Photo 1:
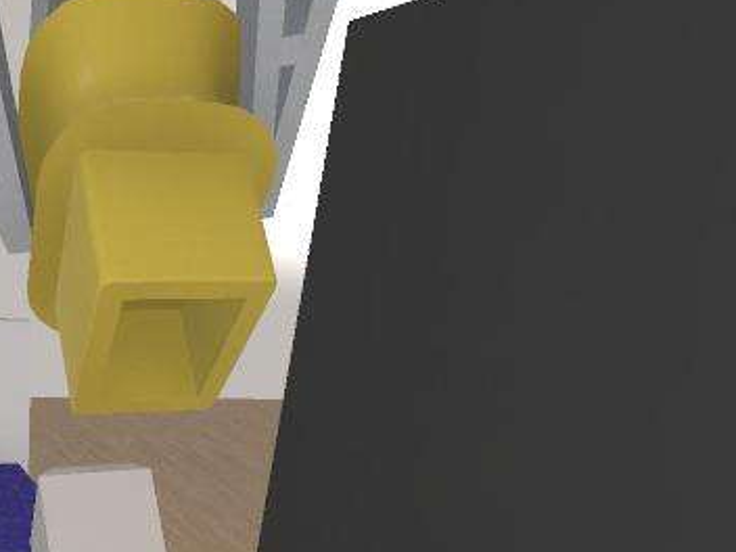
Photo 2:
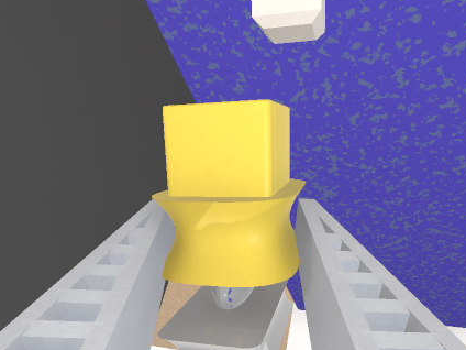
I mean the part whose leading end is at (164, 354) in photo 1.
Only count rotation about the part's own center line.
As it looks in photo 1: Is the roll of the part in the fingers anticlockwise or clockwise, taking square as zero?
clockwise
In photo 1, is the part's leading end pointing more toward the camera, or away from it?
toward
